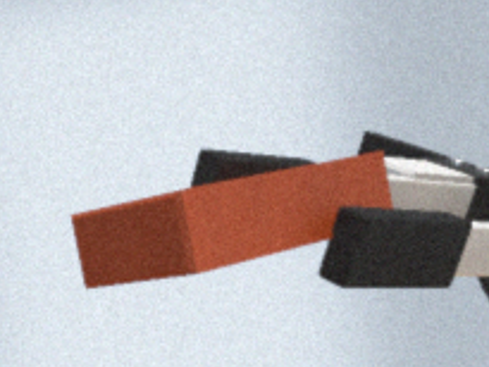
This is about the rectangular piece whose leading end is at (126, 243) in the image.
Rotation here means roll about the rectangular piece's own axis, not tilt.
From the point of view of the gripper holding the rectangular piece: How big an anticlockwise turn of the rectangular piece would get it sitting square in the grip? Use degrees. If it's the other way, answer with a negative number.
26
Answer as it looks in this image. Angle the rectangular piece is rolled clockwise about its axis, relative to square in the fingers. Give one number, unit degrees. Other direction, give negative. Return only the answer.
-26
